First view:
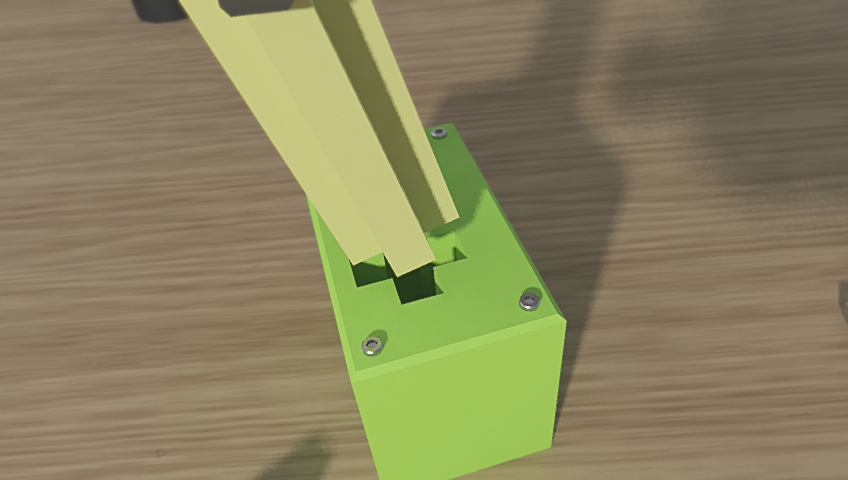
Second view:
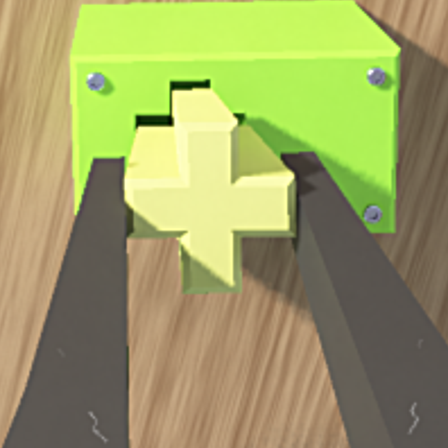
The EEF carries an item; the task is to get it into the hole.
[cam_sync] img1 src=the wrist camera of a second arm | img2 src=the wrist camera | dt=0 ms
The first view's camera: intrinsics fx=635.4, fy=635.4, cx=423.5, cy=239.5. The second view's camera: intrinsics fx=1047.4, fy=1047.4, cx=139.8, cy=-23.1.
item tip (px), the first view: (402, 231)
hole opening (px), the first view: (407, 258)
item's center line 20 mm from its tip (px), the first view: (367, 164)
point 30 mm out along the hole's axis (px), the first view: (391, 145)
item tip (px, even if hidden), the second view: (193, 145)
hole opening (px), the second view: (190, 133)
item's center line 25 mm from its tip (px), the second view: (197, 159)
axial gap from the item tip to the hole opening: 7.9 mm
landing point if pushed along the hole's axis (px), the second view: (191, 132)
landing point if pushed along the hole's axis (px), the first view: (406, 257)

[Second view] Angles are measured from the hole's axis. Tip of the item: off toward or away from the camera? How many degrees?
Away, 13.9°

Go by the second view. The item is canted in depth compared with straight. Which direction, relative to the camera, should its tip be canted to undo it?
Toward the camera

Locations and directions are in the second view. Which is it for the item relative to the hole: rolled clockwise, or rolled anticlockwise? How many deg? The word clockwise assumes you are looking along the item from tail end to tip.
0.2° anticlockwise
